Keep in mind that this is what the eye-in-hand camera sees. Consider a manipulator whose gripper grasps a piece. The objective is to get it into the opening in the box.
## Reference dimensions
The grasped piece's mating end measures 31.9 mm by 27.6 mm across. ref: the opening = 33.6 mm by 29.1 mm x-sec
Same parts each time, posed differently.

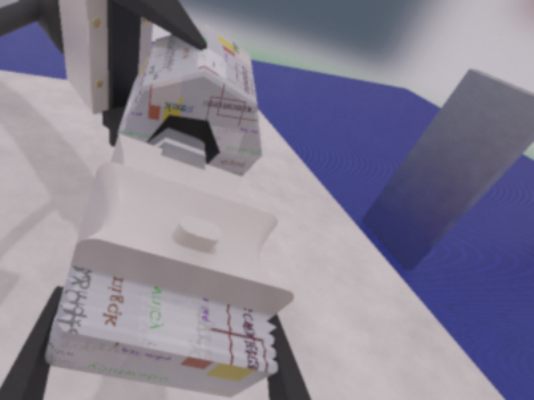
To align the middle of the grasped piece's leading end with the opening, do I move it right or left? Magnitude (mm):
right, 4.2 mm
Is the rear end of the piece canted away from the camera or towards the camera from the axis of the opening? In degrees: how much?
away, 0.1 degrees
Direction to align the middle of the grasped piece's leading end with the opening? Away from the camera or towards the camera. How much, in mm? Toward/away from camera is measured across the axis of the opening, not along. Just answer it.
away, 2.0 mm
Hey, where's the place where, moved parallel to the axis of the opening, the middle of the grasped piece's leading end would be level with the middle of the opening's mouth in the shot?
[174, 141]

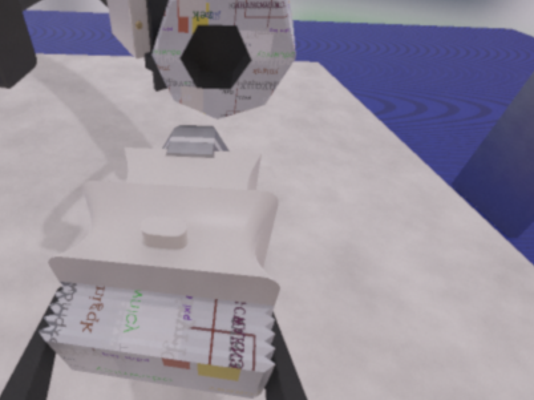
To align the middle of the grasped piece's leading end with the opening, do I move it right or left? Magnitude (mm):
right, 0.3 mm
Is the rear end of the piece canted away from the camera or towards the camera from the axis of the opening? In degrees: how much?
0.0 degrees
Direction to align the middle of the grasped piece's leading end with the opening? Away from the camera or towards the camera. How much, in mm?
towards, 14.5 mm
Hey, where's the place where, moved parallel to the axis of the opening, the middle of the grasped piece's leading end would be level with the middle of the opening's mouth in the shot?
[208, 88]

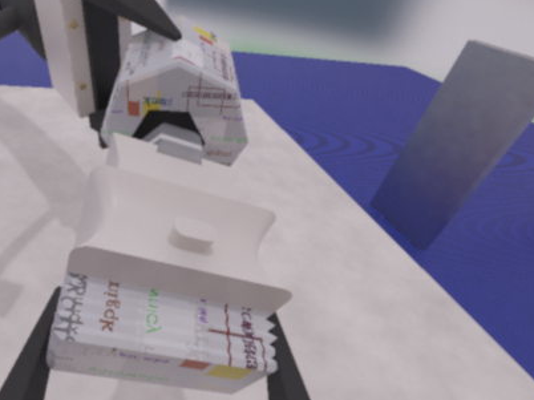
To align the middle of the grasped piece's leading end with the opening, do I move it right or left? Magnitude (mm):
left, 1.4 mm
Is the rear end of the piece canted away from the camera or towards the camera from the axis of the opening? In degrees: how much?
away, 2.3 degrees
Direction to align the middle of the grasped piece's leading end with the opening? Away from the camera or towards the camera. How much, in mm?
away, 2.2 mm
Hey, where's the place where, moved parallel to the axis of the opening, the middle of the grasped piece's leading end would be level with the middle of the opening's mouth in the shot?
[171, 137]

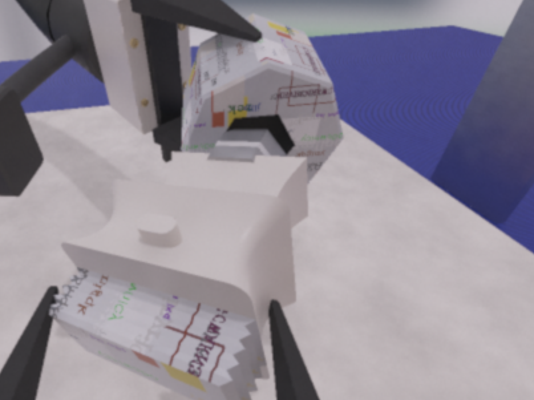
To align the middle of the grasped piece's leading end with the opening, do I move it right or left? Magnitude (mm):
right, 0.3 mm
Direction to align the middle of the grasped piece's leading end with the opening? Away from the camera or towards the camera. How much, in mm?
away, 2.3 mm
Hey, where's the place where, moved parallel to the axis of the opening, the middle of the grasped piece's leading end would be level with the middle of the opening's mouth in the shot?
[252, 143]
